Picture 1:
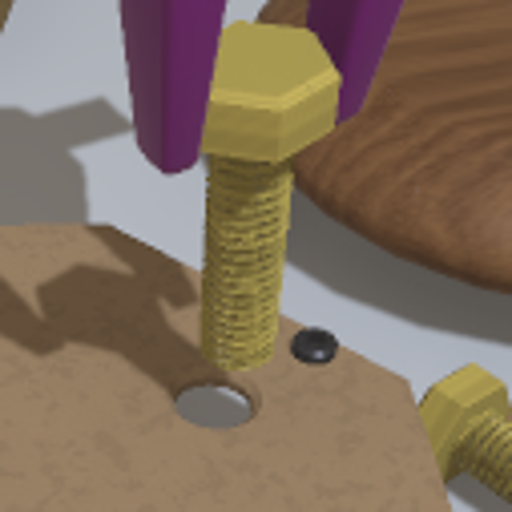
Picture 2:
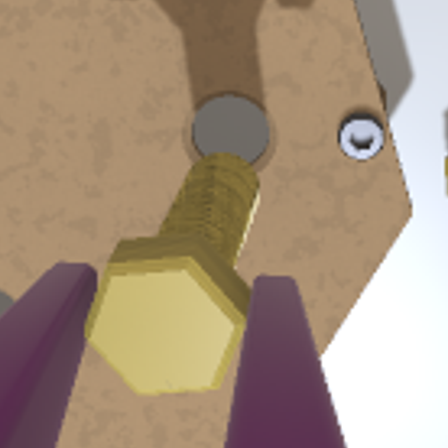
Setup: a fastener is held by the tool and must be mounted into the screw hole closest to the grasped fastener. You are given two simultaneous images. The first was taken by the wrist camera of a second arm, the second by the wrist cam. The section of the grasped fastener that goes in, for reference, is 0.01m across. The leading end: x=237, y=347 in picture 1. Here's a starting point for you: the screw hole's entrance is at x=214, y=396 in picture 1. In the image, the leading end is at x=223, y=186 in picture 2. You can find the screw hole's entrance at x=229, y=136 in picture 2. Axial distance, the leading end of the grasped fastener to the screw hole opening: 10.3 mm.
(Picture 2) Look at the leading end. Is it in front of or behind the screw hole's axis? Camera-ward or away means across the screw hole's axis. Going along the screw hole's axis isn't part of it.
Behind

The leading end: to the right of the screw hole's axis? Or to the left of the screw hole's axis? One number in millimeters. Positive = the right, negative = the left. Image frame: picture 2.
0.8

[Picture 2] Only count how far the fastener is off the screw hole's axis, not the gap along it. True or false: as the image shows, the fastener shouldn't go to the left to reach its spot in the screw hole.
False

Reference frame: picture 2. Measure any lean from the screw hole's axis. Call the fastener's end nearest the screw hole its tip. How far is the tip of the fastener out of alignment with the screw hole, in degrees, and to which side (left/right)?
4 degrees, right

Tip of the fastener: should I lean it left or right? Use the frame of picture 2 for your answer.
Left.
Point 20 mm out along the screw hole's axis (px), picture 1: x=231, y=273
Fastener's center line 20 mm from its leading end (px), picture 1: x=246, y=216
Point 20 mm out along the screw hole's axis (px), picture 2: x=215, y=194
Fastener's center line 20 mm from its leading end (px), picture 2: x=195, y=251
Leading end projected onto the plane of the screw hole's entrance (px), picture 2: x=230, y=157
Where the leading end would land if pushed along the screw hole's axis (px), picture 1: x=228, y=408
